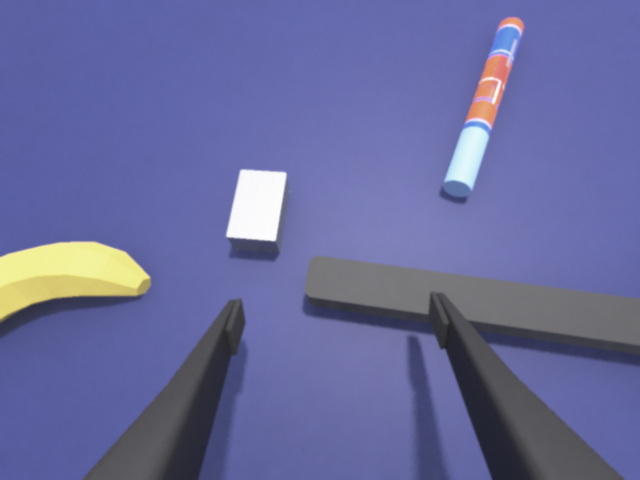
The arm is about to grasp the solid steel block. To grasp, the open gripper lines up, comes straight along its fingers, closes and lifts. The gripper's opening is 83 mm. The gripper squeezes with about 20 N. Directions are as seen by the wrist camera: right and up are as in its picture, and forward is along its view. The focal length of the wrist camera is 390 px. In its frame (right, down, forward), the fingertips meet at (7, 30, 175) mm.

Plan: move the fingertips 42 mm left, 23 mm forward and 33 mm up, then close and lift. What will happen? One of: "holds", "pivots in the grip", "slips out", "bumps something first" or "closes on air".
closes on air

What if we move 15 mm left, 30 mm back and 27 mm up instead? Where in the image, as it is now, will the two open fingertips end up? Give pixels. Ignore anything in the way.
(187, 252) and (409, 244)

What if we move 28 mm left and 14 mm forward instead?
(192, 304) and (362, 299)

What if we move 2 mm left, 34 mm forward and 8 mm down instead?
(252, 314) and (407, 309)

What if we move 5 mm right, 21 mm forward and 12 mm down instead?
(261, 326) and (426, 320)
